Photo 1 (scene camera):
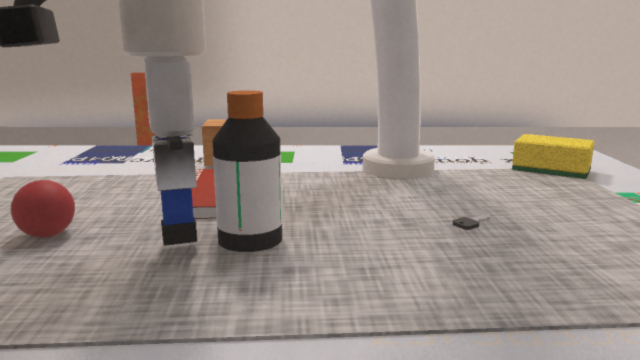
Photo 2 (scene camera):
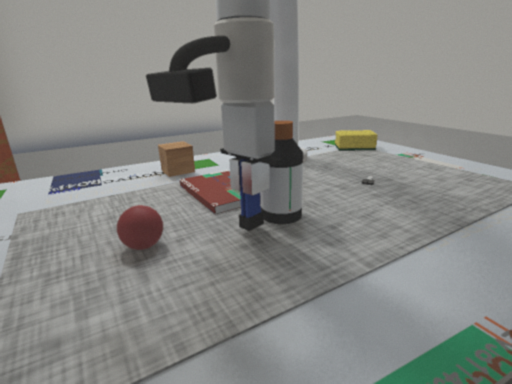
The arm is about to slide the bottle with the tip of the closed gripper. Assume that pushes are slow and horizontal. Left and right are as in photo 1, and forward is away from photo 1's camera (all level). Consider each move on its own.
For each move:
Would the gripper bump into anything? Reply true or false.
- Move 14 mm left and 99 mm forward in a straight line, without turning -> true
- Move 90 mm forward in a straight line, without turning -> true
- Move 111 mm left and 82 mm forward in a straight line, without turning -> false
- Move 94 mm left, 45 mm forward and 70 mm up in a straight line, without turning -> false
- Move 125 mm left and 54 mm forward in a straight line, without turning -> true
